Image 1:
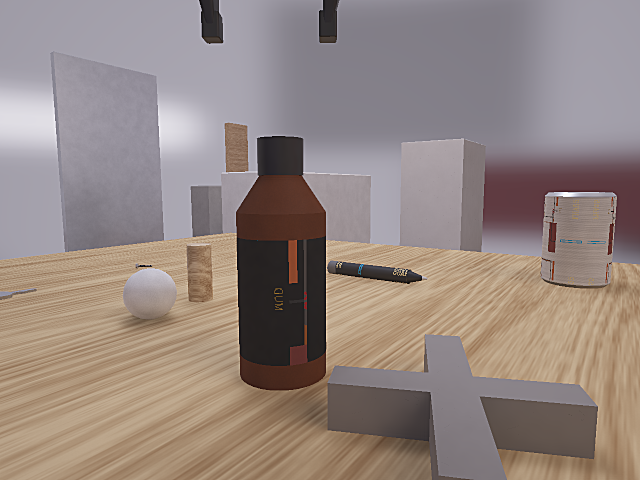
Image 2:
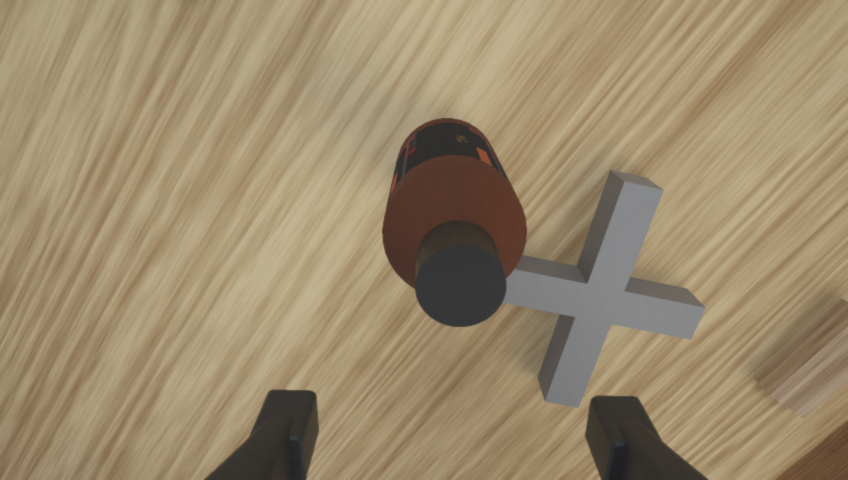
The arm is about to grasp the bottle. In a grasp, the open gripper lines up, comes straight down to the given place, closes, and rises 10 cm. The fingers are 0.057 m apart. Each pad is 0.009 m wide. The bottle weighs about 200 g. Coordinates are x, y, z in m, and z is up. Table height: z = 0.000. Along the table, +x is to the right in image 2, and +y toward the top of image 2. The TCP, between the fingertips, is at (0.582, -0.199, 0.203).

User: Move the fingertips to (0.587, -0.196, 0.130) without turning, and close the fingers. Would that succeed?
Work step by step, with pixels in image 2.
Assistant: Open fingertips: (374, 262) and (545, 265)
Their height above the table: 0.130 m
Way in: clear.
The fingers overlap it by 0.017 m from their tips.
Width at the pads: 0.027 m
Once gripped, the pads press on it head-on.
Weight: about 200 g
Center of mass: (450, 202), 0.001 m horizontally from the middle of where it's gripped
The pads can hold that.
Answer: Yes

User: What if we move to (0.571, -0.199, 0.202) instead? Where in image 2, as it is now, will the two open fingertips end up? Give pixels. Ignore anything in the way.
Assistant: (269, 410) and (537, 415)
